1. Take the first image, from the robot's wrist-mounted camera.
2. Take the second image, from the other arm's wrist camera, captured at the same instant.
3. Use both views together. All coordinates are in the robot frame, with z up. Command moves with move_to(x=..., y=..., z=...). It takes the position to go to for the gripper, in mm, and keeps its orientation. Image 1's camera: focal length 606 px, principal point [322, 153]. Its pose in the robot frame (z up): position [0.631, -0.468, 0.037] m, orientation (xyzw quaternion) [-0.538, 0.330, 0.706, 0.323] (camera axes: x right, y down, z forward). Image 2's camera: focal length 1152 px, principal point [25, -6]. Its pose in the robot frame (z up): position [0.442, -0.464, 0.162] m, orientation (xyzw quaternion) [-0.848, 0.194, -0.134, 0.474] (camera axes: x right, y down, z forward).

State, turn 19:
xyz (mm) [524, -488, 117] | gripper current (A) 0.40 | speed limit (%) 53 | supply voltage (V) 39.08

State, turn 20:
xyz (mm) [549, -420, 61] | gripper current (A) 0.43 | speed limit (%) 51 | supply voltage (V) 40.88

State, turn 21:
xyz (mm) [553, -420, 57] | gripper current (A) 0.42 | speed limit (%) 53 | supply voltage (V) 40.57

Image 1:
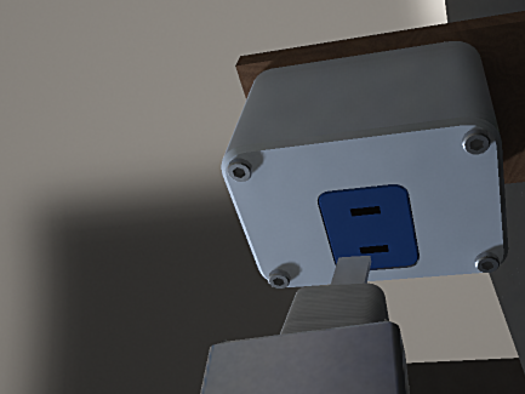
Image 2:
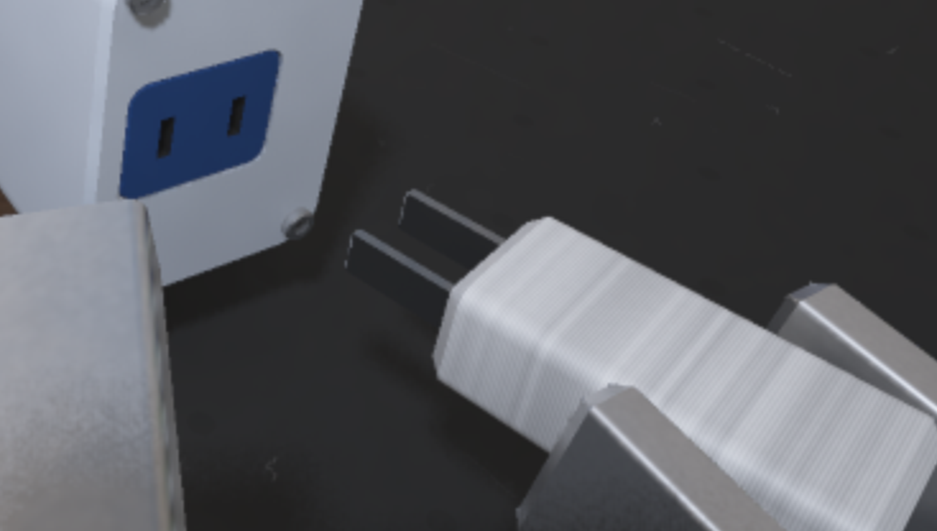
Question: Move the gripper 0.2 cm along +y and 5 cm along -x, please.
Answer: move_to(x=503, y=-418, z=57)
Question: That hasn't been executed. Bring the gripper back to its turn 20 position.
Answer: move_to(x=549, y=-420, z=61)
